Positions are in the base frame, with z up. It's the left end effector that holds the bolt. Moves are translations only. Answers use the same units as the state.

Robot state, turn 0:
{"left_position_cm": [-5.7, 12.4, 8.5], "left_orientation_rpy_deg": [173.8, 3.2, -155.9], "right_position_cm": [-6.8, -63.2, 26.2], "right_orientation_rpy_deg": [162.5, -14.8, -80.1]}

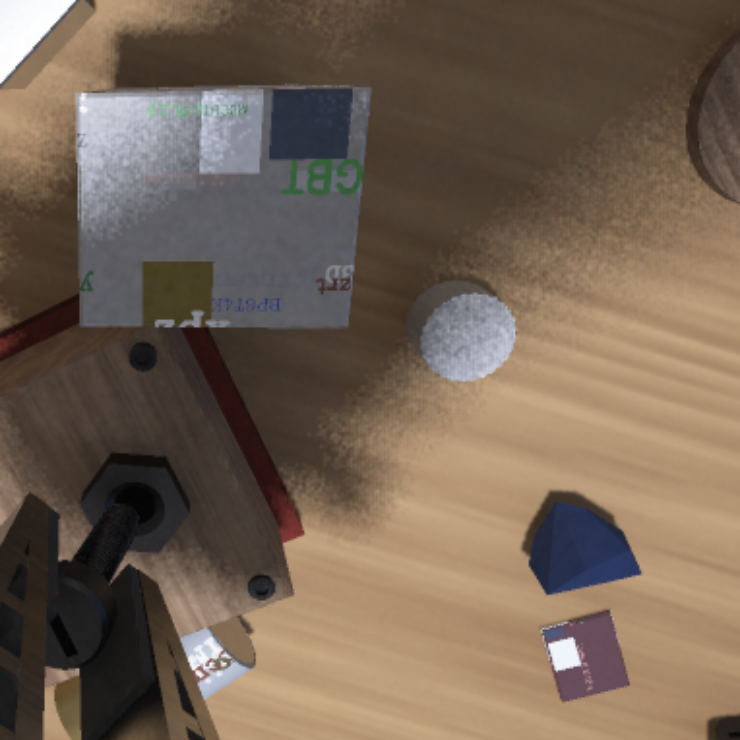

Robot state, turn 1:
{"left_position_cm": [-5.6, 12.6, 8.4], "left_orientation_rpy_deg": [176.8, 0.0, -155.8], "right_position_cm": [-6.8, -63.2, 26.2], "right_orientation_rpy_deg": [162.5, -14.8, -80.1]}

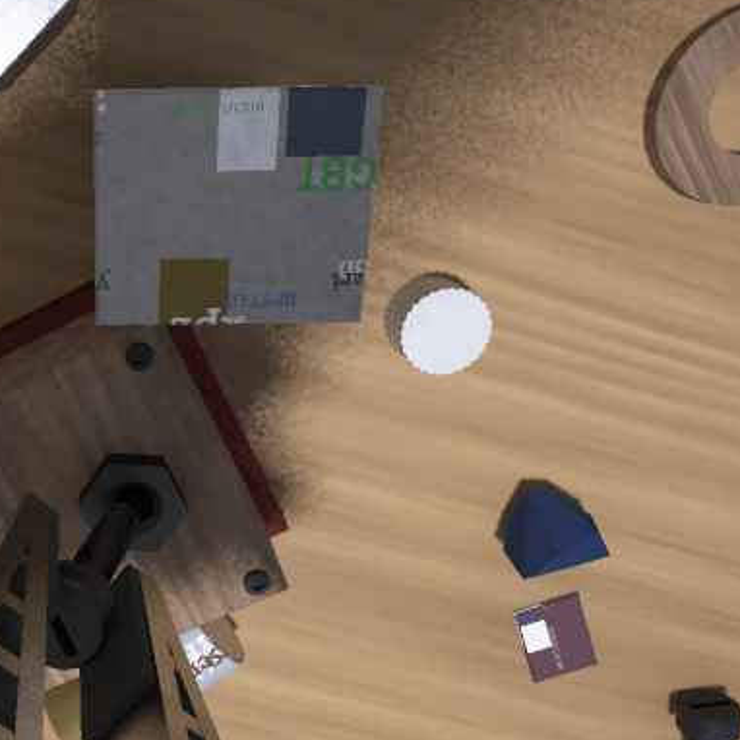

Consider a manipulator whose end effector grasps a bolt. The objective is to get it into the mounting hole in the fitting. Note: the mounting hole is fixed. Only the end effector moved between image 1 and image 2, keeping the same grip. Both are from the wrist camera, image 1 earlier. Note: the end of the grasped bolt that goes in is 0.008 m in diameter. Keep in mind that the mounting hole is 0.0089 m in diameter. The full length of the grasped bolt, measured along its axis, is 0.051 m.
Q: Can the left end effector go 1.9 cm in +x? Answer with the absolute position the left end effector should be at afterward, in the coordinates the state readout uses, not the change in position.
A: [-3.7, 12.6, 8.4]

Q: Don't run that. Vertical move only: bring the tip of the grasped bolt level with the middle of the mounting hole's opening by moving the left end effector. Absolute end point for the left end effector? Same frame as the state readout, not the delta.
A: [-5.6, 12.6, 8.0]

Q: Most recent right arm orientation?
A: [162.5, -14.8, -80.1]
